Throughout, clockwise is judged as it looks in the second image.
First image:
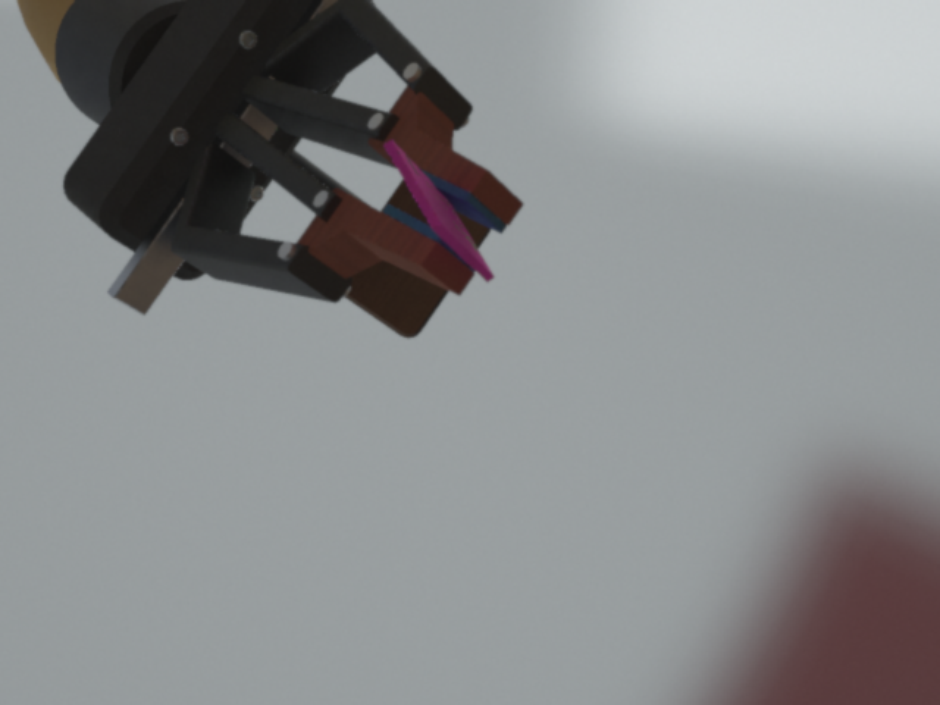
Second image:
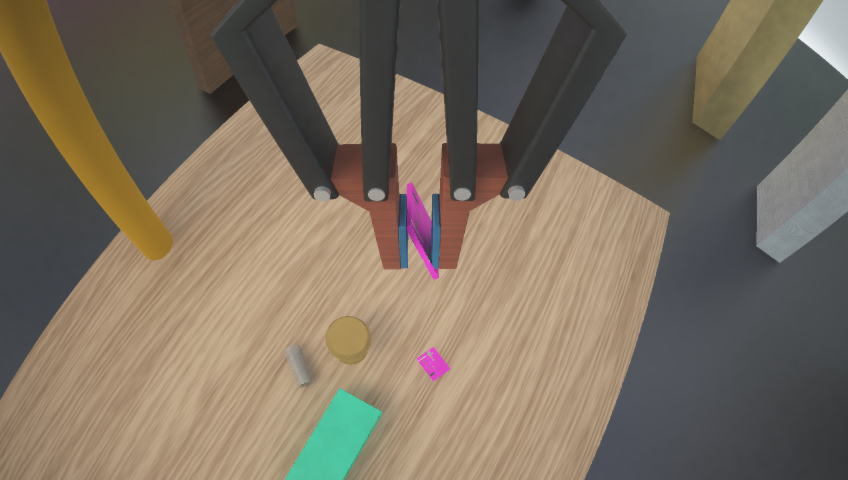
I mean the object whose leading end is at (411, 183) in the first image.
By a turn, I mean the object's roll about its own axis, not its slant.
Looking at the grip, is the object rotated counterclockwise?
yes
